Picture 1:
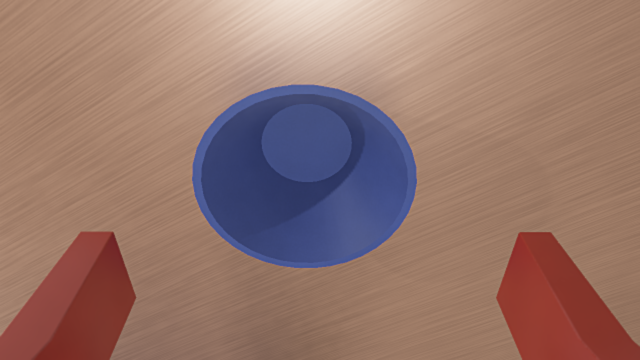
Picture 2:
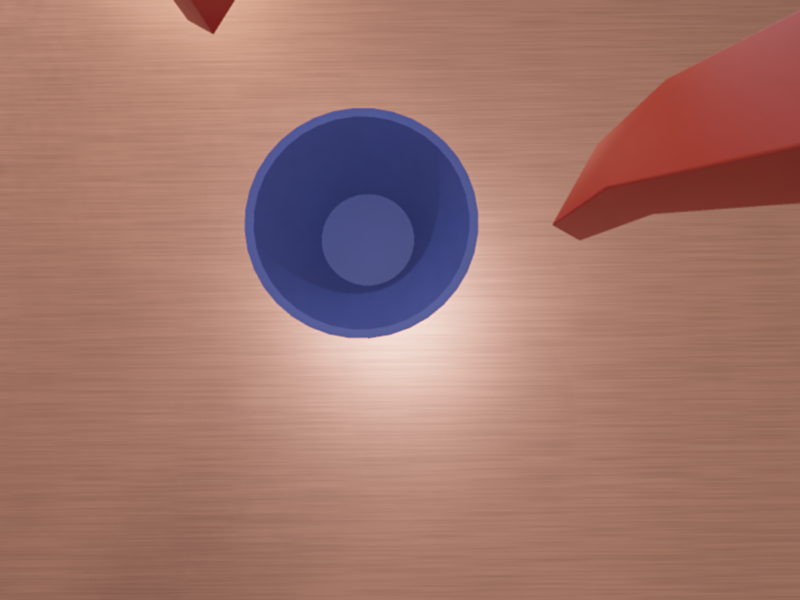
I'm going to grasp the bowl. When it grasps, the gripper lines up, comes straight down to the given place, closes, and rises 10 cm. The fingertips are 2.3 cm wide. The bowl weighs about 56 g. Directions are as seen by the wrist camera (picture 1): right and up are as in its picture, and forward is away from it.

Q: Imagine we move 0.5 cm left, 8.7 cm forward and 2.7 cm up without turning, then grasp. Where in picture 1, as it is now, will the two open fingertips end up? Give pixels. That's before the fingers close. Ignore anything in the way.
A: (200, 167) and (411, 167)

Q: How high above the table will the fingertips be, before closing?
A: 1.7 cm

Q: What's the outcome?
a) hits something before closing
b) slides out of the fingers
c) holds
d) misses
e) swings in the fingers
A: c

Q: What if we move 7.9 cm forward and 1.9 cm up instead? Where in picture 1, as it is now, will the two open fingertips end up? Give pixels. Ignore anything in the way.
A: (207, 186) and (428, 186)

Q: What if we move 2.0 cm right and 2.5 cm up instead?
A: (208, 168) and (588, 169)
